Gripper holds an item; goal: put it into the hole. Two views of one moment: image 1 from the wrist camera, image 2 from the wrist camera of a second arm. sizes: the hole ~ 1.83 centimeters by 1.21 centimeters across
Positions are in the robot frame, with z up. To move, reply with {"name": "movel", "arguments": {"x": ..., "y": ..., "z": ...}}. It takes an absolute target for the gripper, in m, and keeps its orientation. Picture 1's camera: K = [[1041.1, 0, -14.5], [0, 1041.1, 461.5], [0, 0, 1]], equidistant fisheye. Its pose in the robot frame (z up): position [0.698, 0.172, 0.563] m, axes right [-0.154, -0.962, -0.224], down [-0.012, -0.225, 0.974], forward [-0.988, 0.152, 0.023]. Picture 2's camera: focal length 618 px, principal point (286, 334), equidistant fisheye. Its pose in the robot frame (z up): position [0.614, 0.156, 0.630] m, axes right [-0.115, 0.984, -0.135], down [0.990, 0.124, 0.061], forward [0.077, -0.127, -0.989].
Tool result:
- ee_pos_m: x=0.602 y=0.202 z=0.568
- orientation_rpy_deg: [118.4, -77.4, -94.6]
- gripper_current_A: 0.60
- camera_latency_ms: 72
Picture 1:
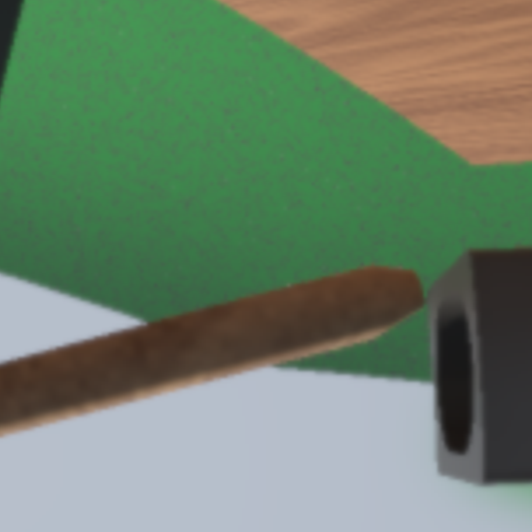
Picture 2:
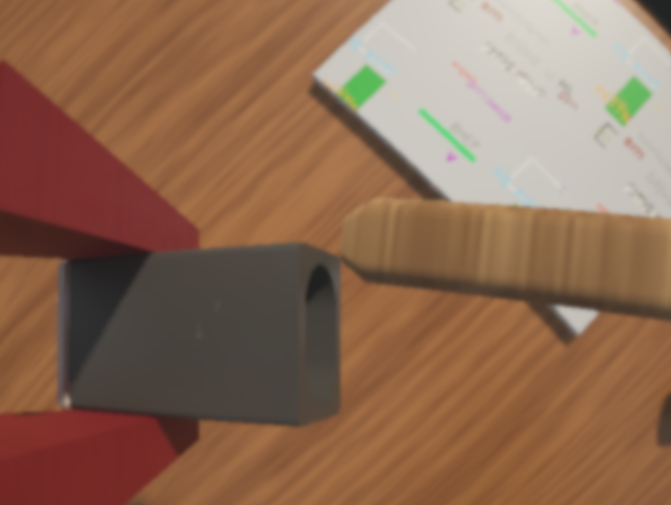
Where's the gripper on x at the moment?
0.602
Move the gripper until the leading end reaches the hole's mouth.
{"name": "movel", "arguments": {"x": 0.615, "y": 0.200, "z": 0.577}}
